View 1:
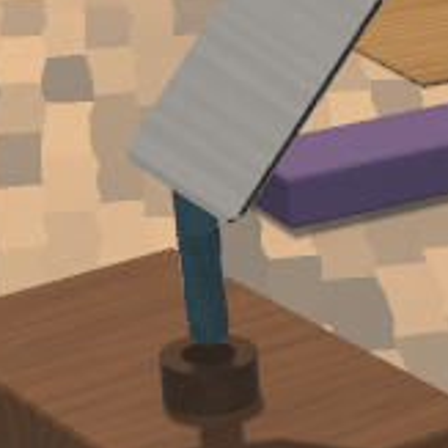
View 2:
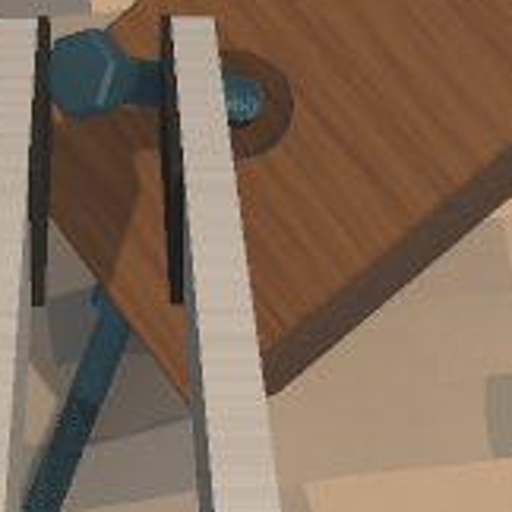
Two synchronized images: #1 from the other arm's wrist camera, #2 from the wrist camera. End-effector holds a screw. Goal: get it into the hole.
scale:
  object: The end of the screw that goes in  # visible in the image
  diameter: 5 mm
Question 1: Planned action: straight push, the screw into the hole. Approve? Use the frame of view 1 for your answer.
Not yet. Tilt the screw's back end 18 degrees away from the viewer, pivoting on its tip. Move the screw 1.9 mm toward the viewer. Then guide it straight in.
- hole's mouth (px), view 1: (208, 353)
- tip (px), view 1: (209, 332)
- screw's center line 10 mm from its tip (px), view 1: (202, 267)
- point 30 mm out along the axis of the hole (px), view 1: (192, 111)
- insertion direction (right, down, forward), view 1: [0.00, 0.91, 0.42]
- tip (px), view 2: (244, 98)
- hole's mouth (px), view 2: (231, 100)
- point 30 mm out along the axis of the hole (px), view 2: (155, 69)
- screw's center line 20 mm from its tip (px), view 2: (141, 82)
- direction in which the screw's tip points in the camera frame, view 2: [0.59, 0.21, 0.78]
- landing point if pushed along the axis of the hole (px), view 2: (248, 100)
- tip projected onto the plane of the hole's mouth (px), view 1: (210, 346)
